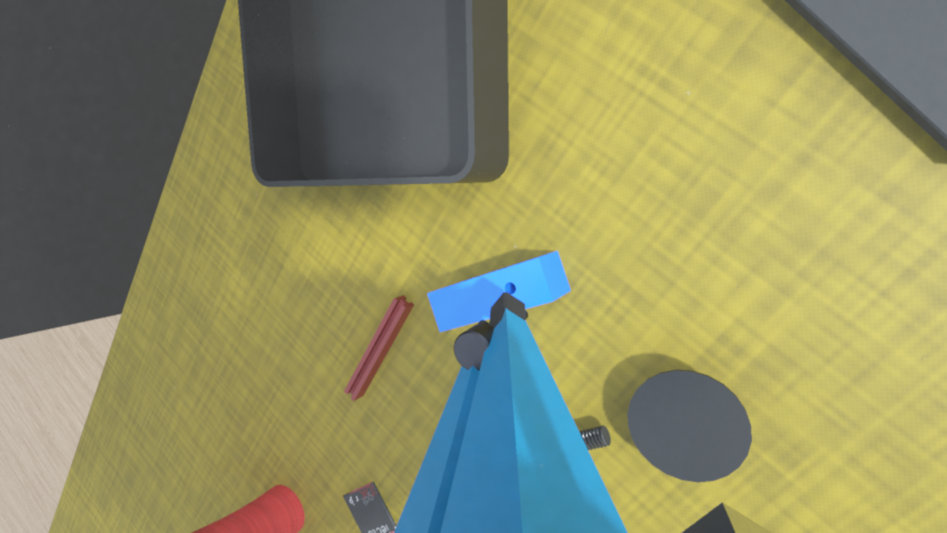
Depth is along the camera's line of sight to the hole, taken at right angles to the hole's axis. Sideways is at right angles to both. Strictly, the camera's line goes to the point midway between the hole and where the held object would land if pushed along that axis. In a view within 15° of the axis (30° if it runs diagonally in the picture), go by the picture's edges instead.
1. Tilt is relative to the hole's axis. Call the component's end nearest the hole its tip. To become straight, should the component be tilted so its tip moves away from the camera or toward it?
It should be tilted so its tip moves toward the camera.
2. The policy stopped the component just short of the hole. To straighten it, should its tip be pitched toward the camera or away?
Its tip should be pitched toward the camera.
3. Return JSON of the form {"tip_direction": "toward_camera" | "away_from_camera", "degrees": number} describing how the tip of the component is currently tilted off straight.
{"tip_direction": "away_from_camera", "degrees": 3}
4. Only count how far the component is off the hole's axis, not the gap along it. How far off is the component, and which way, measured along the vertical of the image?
10.8 mm toward the bottom
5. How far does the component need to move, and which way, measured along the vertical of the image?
10.8 mm toward the top
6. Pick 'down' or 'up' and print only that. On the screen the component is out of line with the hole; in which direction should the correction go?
up
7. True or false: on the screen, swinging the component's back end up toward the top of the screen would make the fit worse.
False
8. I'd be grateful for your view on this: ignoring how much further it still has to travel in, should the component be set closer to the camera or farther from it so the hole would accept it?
farther
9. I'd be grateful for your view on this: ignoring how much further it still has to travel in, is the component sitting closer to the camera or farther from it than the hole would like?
closer
